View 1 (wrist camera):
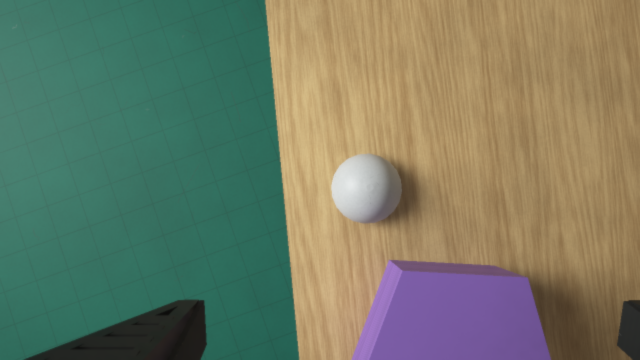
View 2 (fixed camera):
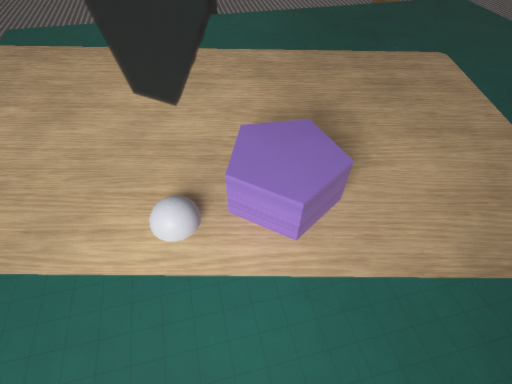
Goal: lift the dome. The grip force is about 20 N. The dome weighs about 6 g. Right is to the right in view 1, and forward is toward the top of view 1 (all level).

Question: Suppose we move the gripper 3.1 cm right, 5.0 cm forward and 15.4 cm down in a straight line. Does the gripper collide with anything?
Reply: Yes.
